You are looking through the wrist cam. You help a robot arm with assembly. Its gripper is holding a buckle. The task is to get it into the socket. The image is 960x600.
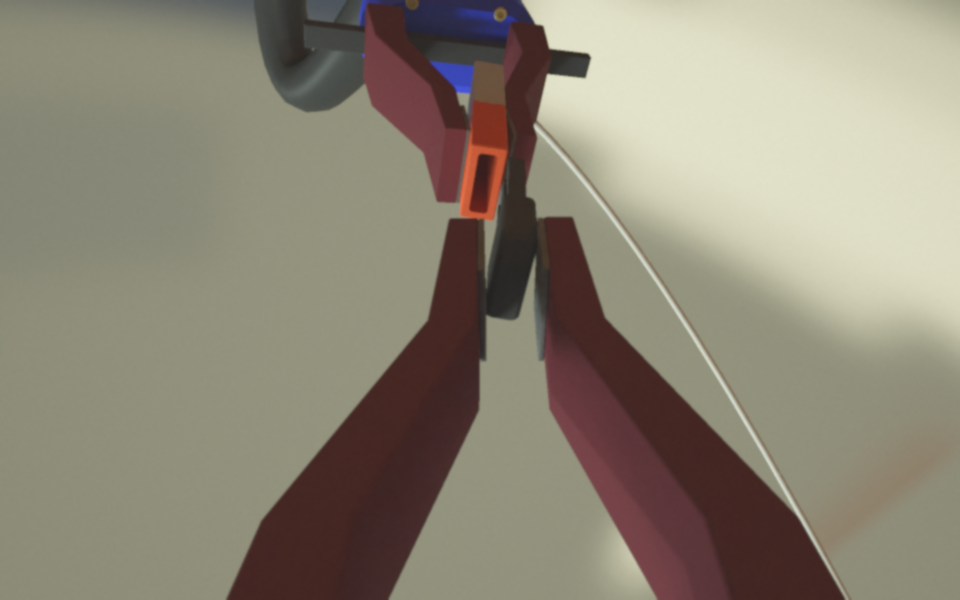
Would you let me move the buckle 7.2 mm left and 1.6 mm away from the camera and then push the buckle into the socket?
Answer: Not yet. Swing the buckle's rear end 5° away from the camera, pivoting on its tip. Then make that move, and push it straight in.
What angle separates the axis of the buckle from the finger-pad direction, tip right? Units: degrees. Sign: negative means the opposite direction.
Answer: 2
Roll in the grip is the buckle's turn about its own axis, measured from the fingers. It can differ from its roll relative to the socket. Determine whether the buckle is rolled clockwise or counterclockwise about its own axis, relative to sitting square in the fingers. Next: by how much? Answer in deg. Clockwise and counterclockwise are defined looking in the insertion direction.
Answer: Clockwise, 11°
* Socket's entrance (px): [482, 184]
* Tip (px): [510, 185]
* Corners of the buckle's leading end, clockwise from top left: [508, 156], [525, 159], [513, 212], [497, 210]
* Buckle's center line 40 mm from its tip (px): [510, 269]
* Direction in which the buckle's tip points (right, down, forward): [0.04, -0.58, 0.82]
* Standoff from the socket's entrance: 3.7 mm
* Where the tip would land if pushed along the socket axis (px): [510, 178]
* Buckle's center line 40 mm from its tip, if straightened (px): [516, 284]
